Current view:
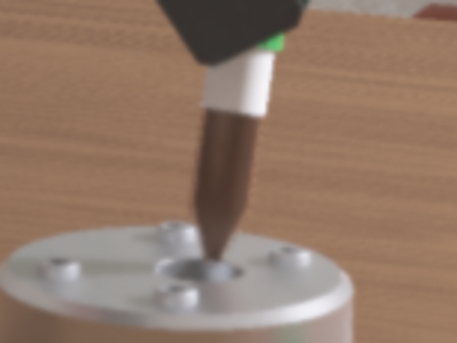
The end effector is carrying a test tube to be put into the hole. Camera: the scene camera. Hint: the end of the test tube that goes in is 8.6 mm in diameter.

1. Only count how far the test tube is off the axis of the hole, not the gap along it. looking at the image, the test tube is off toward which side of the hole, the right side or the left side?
the right side

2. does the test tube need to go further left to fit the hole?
yes

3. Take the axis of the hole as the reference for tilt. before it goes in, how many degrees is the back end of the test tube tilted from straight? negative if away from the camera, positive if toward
-10°

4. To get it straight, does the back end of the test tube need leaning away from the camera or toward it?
Toward the camera

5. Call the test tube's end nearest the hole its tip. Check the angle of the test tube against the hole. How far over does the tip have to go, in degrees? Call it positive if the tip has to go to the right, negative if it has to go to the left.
+5°

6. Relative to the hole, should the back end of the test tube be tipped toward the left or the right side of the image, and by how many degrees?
Toward the left side, 5 degrees
